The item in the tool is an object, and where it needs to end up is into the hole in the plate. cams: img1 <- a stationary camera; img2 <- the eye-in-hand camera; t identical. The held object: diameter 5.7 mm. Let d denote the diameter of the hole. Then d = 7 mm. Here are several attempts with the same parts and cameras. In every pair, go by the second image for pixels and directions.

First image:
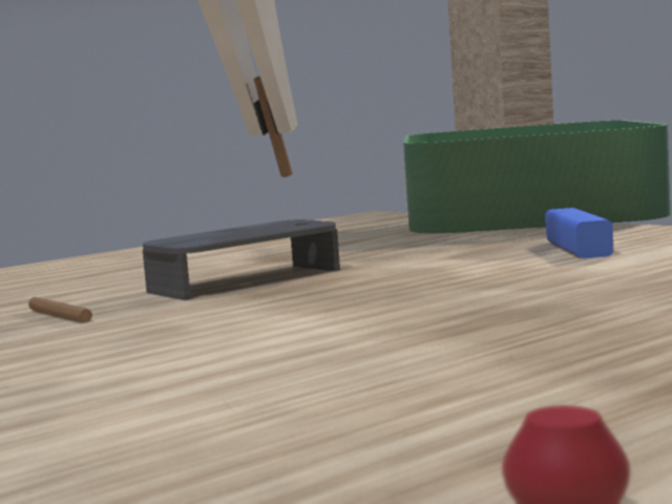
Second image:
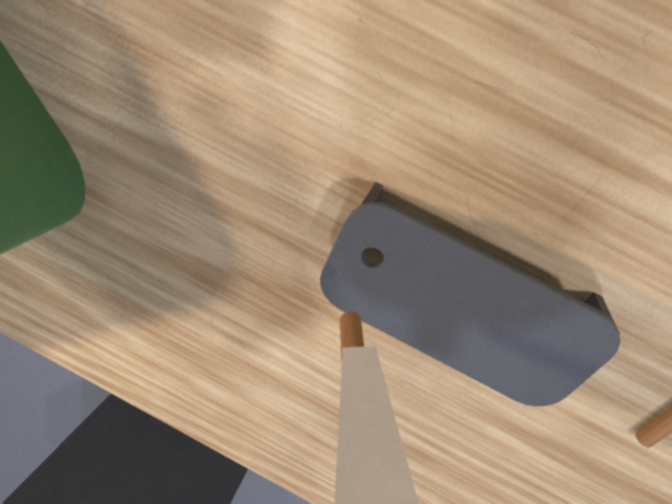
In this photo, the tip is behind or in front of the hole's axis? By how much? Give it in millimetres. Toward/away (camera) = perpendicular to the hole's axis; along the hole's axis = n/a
behind, 6.3 mm
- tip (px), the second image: [350, 319]
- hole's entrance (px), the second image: [372, 258]
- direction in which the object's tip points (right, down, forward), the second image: [-0.03, -0.50, 0.86]

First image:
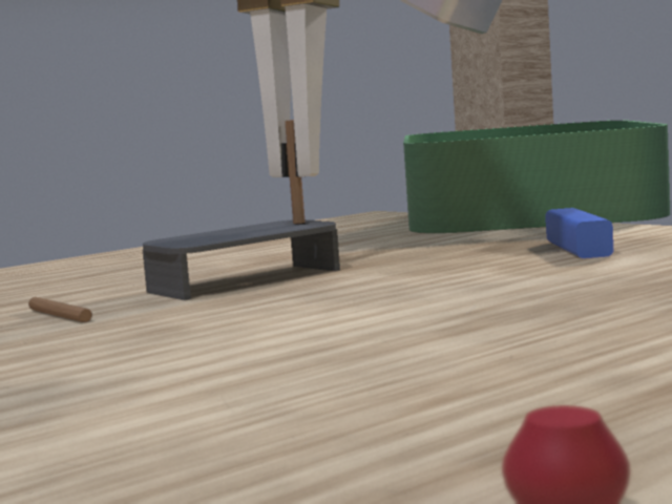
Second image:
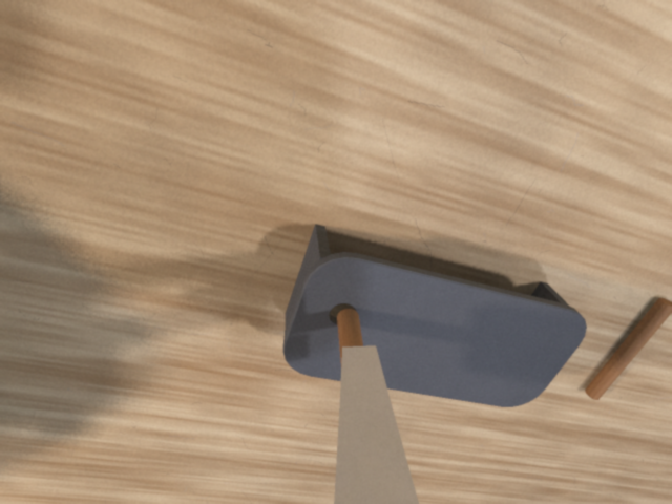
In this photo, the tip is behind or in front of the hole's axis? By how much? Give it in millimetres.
behind, 0.6 mm
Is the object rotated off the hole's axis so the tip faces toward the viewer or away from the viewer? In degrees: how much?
toward, 2°
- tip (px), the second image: [347, 316]
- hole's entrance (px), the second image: [342, 314]
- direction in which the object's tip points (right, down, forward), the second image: [-0.06, -0.53, 0.85]

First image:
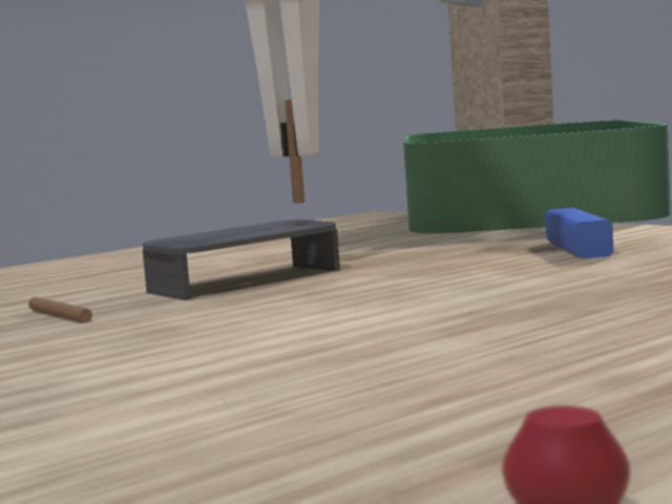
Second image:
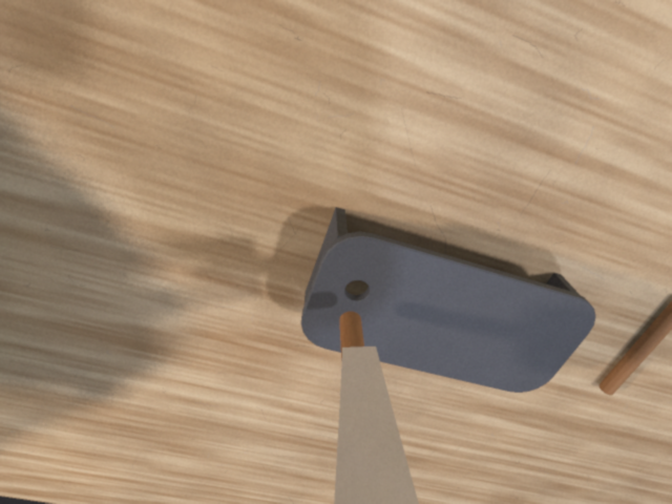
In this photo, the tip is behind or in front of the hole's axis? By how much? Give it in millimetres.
behind, 2.0 mm
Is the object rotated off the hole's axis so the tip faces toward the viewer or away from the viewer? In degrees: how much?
0°
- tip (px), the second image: [350, 319]
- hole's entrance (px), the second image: [357, 290]
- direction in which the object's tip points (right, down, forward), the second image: [-0.03, -0.50, 0.86]

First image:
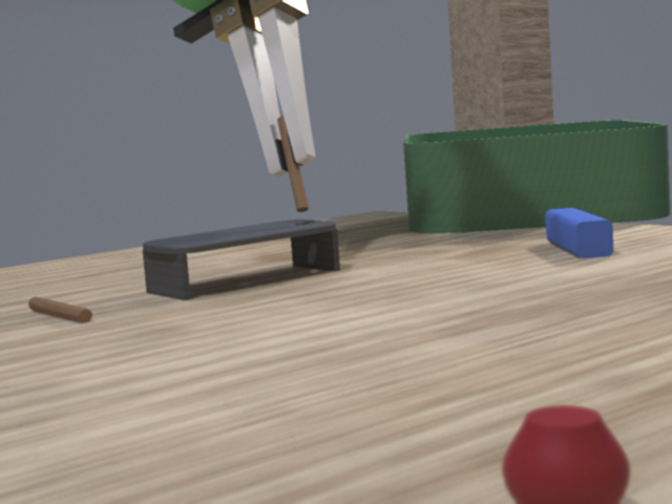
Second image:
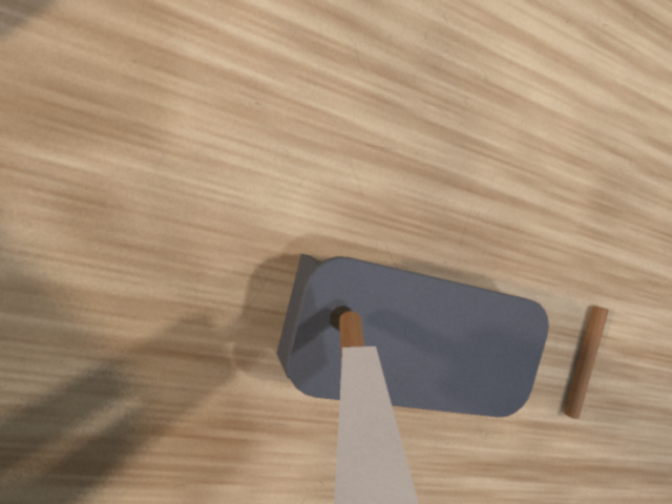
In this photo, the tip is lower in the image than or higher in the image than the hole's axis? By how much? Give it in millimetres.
higher, 1.6 mm
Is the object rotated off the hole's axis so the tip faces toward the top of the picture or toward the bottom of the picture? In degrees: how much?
up, 22°
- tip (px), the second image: [350, 319]
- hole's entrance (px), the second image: [342, 318]
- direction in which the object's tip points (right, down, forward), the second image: [-0.03, -0.50, 0.86]

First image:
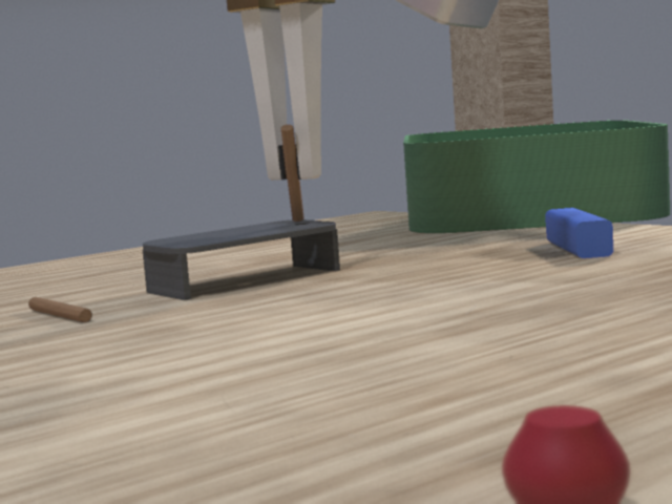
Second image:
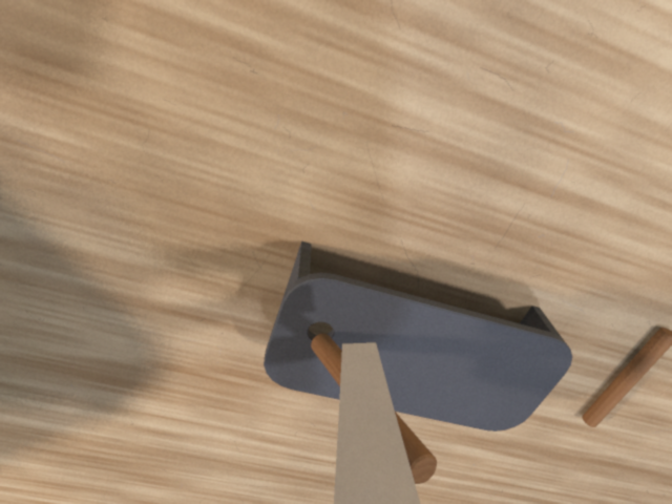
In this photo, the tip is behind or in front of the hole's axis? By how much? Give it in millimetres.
behind, 1.6 mm
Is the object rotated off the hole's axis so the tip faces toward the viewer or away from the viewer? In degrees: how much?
away, 14°
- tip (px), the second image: [320, 342]
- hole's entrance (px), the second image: [320, 332]
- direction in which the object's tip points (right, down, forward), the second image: [-0.39, -0.26, 0.88]

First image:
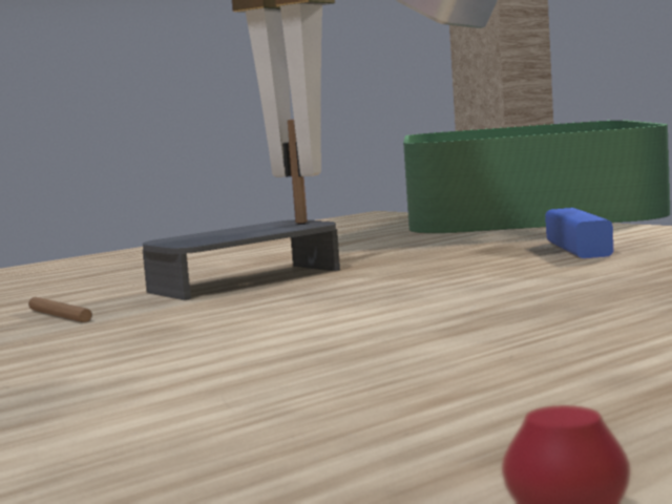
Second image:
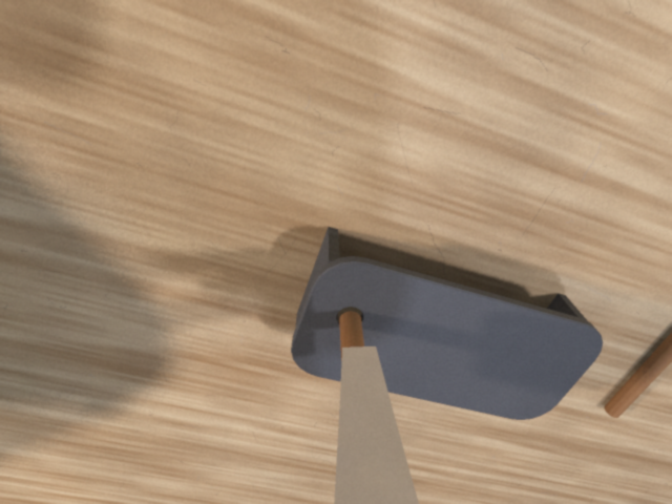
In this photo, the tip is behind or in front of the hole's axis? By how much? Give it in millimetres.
0.0 mm
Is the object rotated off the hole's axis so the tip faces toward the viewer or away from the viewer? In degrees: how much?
0°
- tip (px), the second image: [350, 319]
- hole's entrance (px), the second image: [350, 317]
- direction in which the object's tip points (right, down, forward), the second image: [-0.03, -0.50, 0.86]
